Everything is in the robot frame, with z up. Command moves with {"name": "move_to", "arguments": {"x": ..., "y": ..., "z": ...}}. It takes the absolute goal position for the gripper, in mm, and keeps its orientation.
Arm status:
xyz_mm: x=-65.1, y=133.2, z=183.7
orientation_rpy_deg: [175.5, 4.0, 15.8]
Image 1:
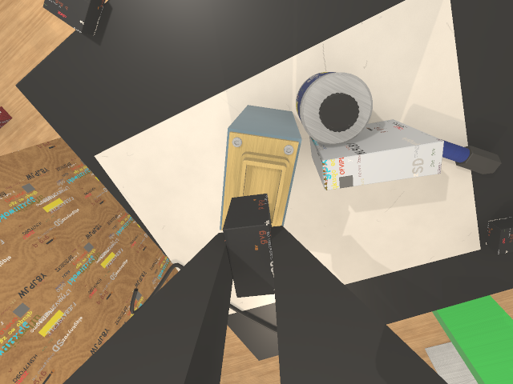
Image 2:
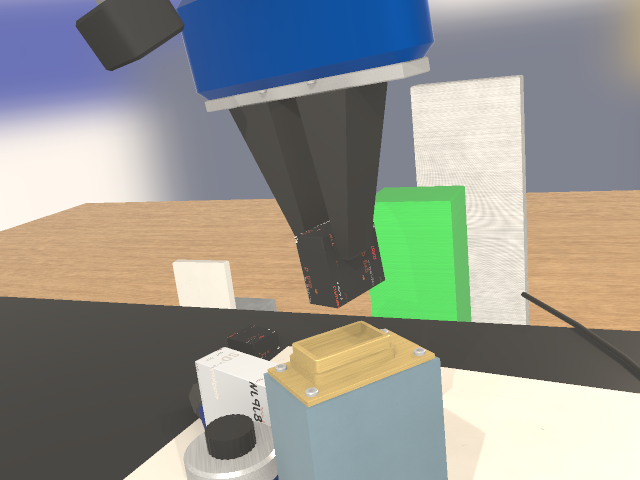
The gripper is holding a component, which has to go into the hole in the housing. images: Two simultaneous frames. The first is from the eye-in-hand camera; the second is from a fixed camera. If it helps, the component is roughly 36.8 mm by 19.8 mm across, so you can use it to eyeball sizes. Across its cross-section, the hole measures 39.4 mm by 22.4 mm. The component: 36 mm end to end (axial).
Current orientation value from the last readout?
[175.5, 4.0, 15.8]
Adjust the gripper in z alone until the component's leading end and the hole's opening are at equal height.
{"name": "move_to", "arguments": {"x": -65.1, "y": 133.2, "z": 159.3}}
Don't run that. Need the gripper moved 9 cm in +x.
{"name": "move_to", "arguments": {"x": 24.9, "y": 133.2, "z": 183.7}}
